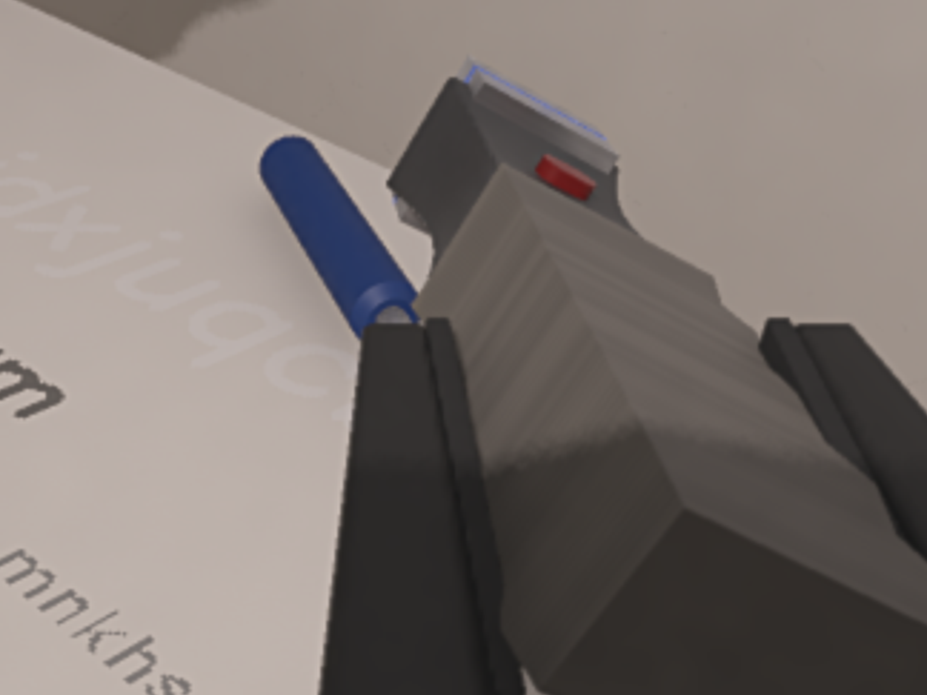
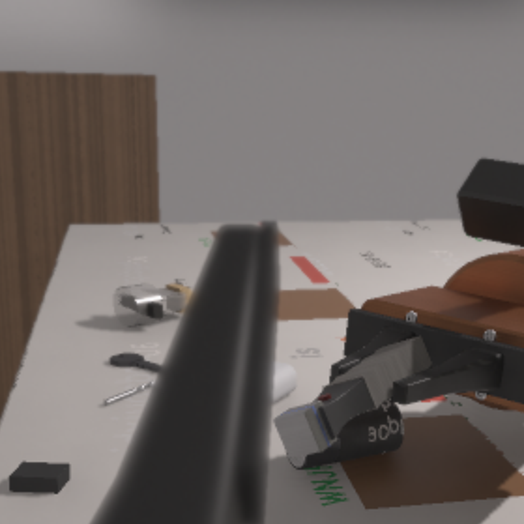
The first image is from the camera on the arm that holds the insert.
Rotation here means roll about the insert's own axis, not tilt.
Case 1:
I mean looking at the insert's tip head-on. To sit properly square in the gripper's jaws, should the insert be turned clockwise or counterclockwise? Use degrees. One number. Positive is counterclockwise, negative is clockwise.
-28
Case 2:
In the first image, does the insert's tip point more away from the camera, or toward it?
Away
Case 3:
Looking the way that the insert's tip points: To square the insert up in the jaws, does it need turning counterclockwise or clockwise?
Counterclockwise
